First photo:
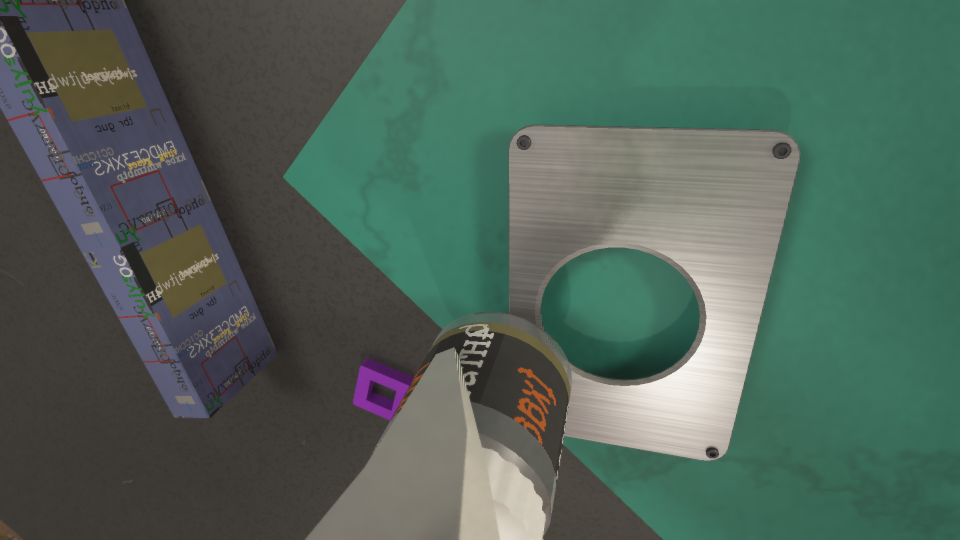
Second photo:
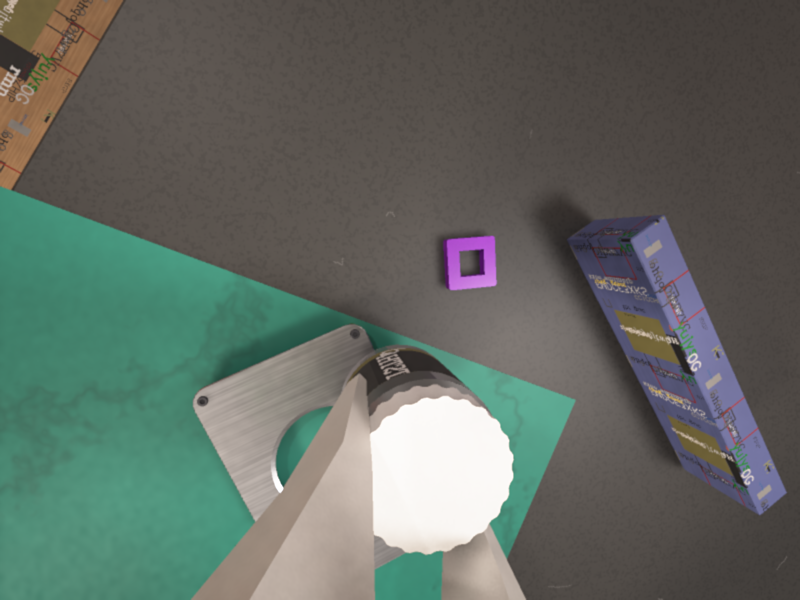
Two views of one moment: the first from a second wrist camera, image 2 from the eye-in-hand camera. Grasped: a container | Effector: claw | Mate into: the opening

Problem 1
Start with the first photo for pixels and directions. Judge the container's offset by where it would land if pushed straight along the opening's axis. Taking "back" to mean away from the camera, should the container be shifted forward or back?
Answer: forward

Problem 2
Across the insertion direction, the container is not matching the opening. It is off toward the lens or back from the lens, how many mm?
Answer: Back from the lens, 26.6 mm.

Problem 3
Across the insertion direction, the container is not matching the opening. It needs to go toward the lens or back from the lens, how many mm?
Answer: Toward the lens, 26.6 mm.

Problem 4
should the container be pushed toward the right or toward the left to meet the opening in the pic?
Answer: toward the right

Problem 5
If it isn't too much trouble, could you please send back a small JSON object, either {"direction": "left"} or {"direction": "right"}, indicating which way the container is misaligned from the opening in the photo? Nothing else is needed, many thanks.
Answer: {"direction": "left"}

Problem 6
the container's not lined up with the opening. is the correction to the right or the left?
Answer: to the right

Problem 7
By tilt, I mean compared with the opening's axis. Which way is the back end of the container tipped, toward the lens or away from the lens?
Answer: Away from the lens
